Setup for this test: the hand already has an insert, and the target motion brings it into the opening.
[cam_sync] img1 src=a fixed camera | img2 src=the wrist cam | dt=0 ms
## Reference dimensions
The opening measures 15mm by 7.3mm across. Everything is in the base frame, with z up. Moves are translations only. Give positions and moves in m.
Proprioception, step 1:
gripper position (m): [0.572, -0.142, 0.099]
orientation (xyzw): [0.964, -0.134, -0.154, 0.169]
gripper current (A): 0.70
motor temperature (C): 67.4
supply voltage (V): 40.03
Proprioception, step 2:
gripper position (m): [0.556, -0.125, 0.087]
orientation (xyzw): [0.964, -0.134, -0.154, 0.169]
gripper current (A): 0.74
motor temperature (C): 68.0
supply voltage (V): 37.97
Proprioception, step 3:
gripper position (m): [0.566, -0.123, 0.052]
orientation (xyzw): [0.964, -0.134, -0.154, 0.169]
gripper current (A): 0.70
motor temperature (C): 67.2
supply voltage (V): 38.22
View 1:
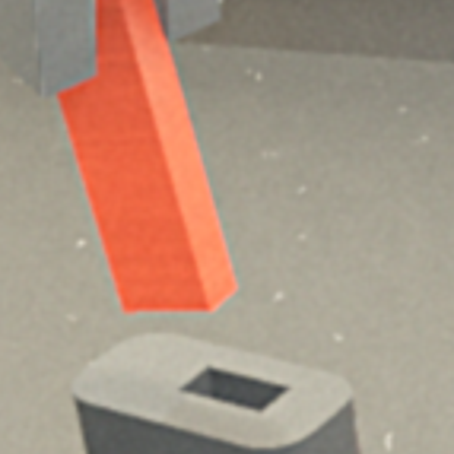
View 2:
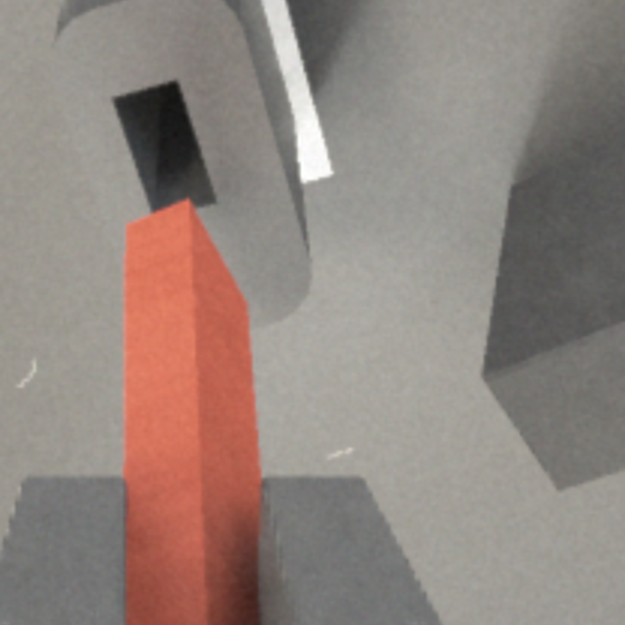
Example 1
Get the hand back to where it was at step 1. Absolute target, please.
[0.572, -0.142, 0.099]
